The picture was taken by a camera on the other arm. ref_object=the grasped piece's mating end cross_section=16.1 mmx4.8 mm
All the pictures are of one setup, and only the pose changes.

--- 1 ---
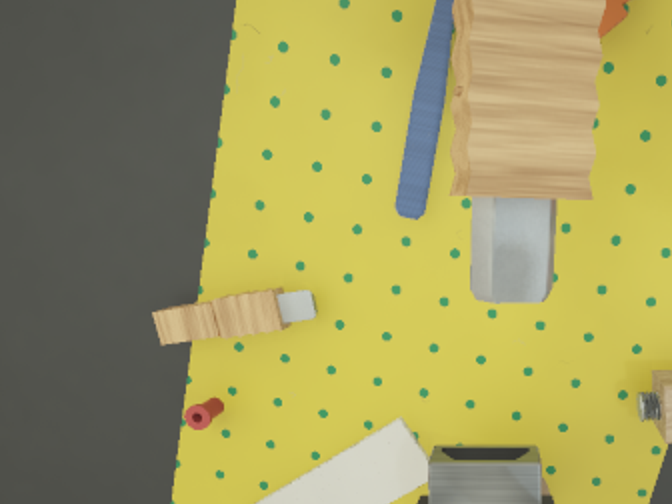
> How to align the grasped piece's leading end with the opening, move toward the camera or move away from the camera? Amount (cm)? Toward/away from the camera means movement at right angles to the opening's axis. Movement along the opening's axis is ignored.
away, 0.01 cm
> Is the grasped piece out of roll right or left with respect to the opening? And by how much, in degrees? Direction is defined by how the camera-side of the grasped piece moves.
right, 17 degrees

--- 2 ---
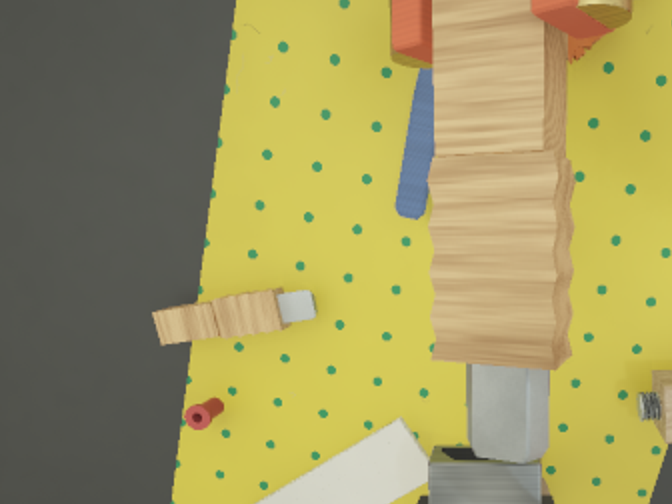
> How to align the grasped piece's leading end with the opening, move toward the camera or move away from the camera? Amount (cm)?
away, 0.41 cm
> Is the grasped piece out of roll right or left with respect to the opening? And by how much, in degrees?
left, 20 degrees

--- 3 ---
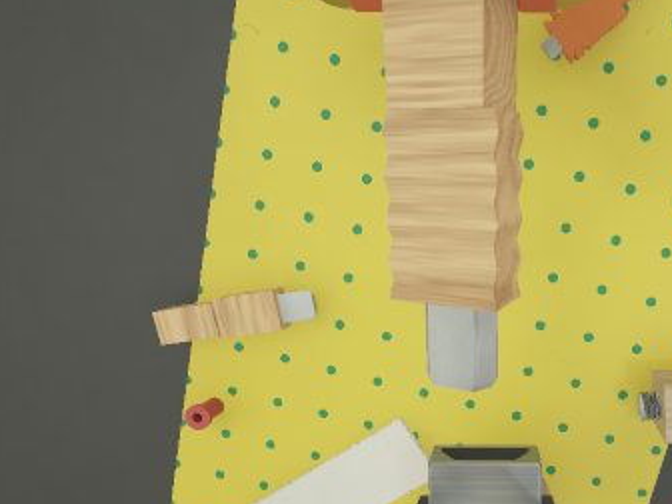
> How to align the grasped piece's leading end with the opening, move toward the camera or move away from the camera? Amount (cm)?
toward, 1.02 cm
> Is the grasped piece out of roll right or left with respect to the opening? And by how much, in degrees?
left, 22 degrees

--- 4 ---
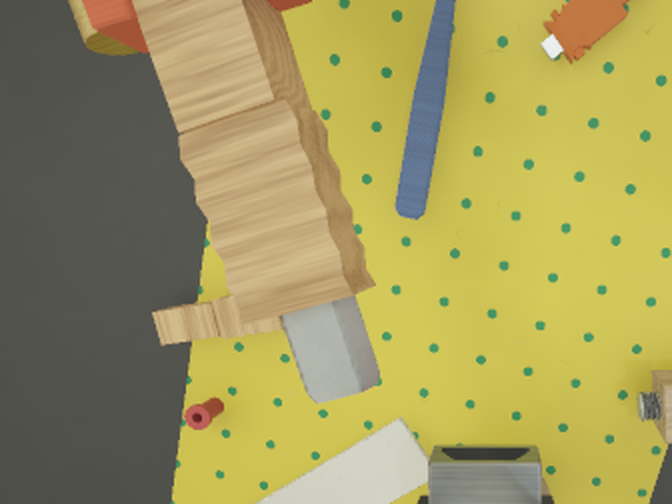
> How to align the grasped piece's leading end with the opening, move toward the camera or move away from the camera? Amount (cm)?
toward, 0.83 cm
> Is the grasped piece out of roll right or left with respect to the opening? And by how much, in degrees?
left, 7 degrees

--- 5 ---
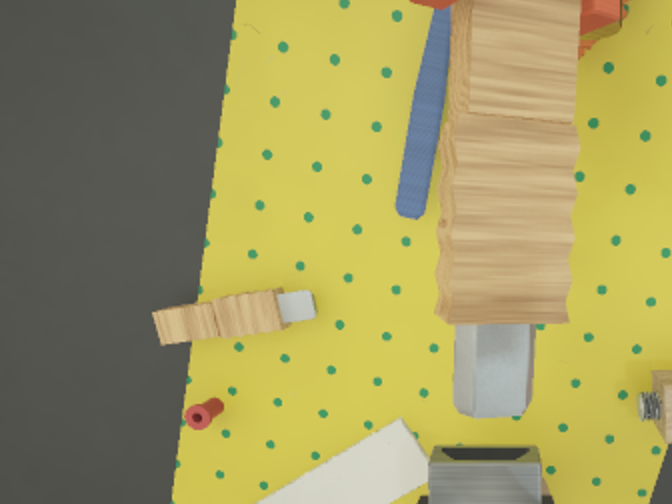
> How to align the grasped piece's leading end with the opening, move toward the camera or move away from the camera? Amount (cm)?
toward, 0.09 cm
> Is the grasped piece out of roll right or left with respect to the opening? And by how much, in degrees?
right, 18 degrees

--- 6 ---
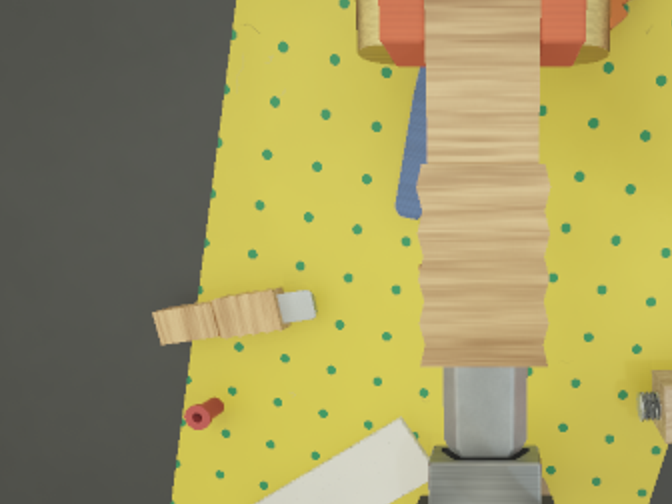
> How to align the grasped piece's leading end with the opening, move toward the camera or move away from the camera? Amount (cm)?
0.00 cm
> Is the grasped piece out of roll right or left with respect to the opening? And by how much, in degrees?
0 degrees

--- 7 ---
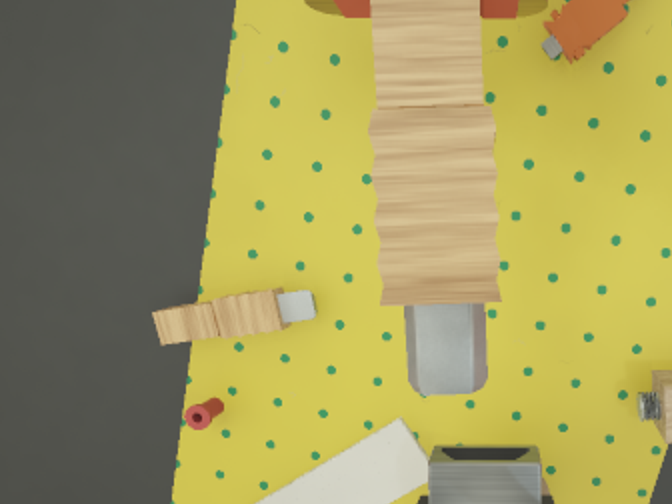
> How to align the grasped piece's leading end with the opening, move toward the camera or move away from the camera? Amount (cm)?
toward, 0.67 cm
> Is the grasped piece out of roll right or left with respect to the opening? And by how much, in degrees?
right, 1 degree

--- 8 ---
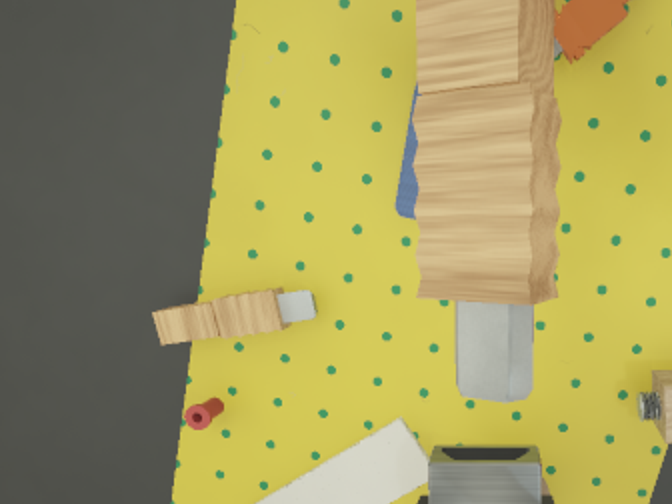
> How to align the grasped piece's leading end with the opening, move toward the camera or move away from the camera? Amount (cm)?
away, 0.15 cm
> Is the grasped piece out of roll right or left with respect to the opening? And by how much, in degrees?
left, 26 degrees
